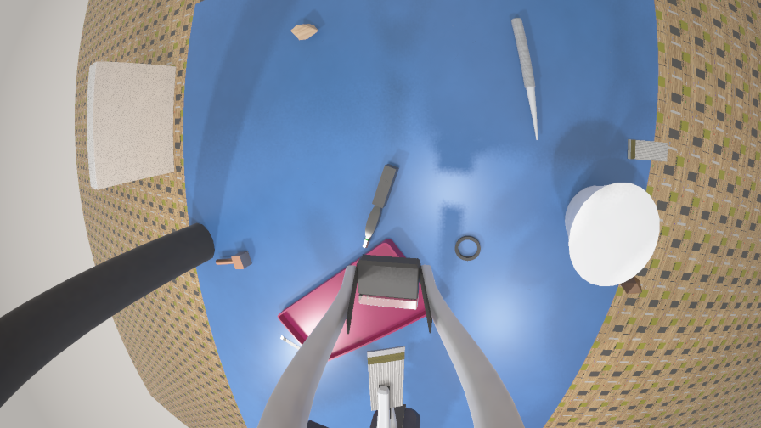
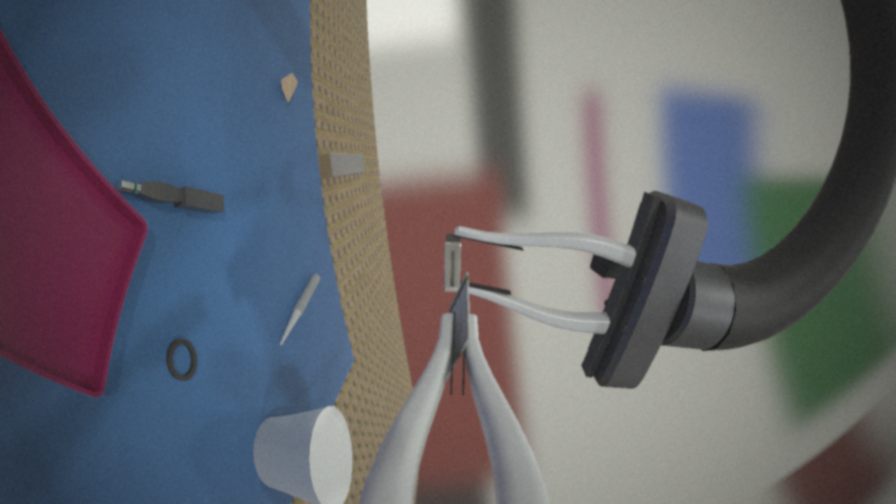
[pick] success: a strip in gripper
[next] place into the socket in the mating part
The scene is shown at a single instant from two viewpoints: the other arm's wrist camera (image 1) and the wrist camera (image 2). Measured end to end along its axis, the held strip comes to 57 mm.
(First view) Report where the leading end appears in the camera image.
(386, 349)
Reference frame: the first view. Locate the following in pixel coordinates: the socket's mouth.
(389, 302)
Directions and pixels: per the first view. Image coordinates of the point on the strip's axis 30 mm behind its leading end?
(386, 383)
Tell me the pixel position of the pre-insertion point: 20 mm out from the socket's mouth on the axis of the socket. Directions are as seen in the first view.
(389, 332)
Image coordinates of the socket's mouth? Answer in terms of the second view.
(452, 269)
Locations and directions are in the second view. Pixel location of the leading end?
(458, 289)
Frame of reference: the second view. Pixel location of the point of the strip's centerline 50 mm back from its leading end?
(457, 349)
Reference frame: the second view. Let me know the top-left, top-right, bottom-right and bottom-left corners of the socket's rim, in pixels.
(450, 250), (454, 250), (454, 287), (449, 286)
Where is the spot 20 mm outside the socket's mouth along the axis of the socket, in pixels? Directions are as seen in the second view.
(451, 284)
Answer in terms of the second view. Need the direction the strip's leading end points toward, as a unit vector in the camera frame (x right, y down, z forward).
[0.01, -0.29, 0.96]
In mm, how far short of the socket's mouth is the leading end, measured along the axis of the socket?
28.7 mm
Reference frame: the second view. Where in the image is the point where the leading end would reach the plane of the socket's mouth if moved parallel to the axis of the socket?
(459, 267)
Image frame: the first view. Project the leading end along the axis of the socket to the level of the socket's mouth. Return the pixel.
(385, 306)
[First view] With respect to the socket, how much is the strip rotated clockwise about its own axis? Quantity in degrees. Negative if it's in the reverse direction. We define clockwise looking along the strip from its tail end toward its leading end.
22.5
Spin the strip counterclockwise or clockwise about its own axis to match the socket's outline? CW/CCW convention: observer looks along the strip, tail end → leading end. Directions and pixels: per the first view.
Counterclockwise
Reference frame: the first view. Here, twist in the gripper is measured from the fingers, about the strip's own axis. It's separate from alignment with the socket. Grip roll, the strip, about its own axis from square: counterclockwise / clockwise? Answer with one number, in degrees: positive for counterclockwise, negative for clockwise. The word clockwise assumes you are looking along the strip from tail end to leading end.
-22.5
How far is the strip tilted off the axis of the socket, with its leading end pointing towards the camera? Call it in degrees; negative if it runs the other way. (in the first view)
0.0
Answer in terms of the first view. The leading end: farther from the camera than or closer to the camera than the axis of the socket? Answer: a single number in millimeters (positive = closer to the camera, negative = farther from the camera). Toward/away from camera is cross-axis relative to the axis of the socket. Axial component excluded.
3.8
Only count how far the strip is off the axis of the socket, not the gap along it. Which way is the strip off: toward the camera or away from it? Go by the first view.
Toward the camera, 3.8 mm.
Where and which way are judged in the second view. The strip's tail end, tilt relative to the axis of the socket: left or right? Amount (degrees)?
0.0°
